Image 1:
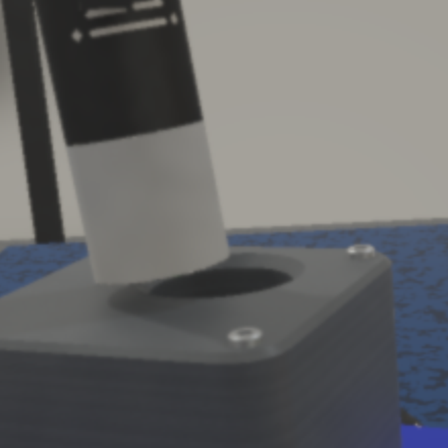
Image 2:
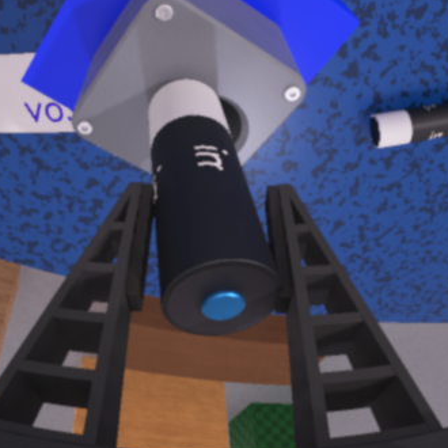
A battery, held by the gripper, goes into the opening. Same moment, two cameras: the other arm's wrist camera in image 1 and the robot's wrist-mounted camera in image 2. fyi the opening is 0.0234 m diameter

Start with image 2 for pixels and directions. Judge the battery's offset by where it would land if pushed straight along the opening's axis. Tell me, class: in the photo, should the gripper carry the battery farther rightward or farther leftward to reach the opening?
It should carry it farther rightward.

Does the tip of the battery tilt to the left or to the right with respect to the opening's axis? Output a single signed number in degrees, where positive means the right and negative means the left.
-5

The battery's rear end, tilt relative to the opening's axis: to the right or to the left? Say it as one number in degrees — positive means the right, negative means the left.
5

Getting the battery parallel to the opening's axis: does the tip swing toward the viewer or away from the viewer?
toward

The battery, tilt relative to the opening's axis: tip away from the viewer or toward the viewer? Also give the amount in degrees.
away, 5 deg

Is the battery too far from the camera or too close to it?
Too close to the camera, by 10 mm.

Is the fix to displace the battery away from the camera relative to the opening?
Yes
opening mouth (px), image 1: x=220, y=274
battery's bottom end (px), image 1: x=162, y=269
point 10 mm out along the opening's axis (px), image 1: x=214, y=213
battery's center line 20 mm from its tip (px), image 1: x=136, y=139
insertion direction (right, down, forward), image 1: [0.08, 0.96, 0.28]
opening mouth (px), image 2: x=204, y=131
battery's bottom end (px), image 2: x=184, y=112
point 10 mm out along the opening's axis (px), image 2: x=206, y=151
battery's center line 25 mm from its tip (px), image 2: x=193, y=159
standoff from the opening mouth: 4 mm
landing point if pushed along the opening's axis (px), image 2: x=184, y=105
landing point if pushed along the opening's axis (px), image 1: x=165, y=291

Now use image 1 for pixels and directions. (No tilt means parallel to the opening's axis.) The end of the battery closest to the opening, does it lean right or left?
It leans right.

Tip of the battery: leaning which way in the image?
Right

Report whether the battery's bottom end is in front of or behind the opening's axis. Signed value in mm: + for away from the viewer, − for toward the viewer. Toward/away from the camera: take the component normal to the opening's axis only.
-7

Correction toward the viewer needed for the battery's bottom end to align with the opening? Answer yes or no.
no
